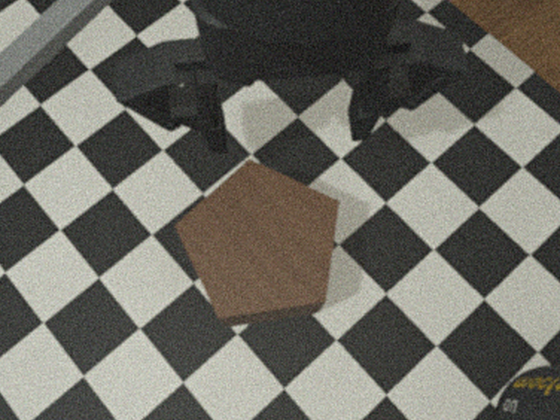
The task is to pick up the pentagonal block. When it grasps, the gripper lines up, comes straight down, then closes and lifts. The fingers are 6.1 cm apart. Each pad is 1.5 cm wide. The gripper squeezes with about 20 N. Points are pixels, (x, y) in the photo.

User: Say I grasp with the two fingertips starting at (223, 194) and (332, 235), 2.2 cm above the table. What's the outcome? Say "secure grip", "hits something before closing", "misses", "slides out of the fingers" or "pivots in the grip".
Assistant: hits something before closing
